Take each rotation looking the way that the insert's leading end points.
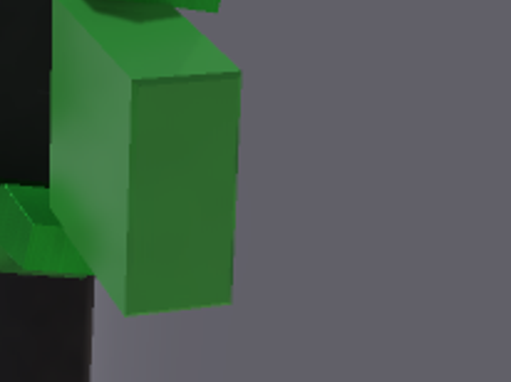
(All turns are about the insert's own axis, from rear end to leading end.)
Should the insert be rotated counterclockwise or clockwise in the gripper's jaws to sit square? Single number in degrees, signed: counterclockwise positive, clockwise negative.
12
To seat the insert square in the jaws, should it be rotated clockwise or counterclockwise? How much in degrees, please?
12 degrees counterclockwise
